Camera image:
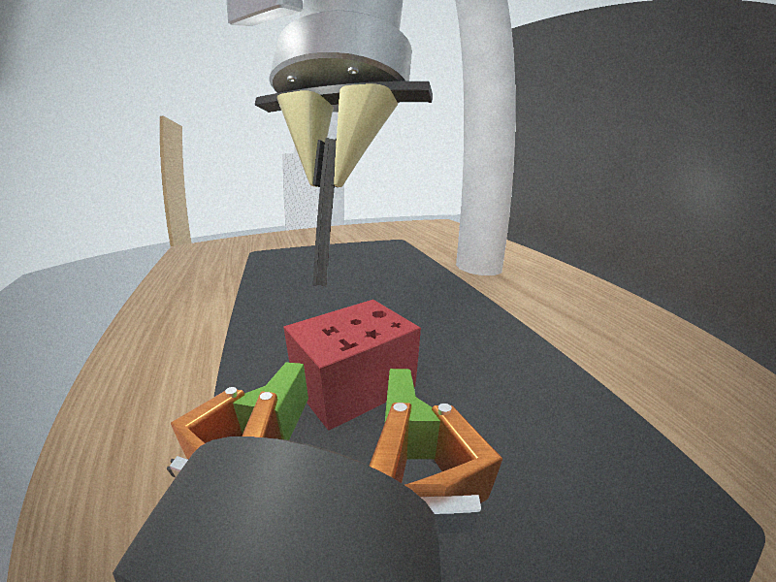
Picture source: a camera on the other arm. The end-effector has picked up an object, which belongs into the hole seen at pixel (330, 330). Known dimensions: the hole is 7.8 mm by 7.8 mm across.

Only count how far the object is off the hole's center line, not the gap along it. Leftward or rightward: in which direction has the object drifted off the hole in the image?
Leftward
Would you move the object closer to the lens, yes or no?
Yes
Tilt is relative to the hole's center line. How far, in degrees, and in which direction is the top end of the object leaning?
7° to the right
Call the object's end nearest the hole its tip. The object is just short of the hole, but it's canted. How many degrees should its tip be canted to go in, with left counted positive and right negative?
-7°
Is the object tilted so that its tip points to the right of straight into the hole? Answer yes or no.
no
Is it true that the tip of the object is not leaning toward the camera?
No
